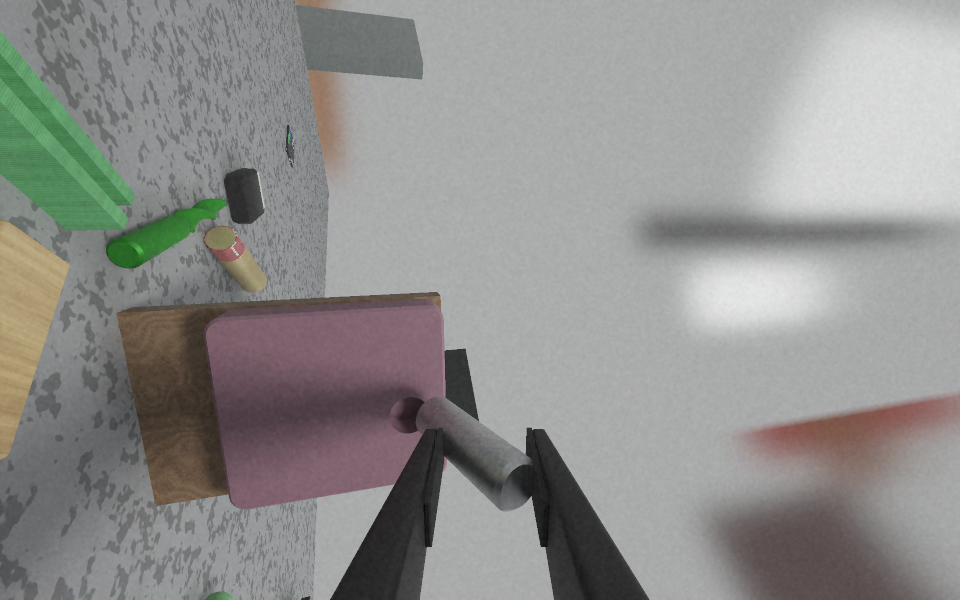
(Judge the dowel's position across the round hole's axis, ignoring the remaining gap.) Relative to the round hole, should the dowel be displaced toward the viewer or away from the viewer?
Away from the viewer

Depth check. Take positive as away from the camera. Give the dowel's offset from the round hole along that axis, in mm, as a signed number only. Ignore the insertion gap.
-3.6

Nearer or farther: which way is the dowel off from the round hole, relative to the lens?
Nearer

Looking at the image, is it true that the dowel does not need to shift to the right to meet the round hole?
Yes

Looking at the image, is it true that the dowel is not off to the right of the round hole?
No

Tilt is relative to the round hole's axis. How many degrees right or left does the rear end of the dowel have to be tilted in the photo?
19.5° left.

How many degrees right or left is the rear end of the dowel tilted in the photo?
19.5° right.

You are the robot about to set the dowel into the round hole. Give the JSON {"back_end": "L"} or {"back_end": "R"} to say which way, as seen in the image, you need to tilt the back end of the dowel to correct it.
{"back_end": "L"}
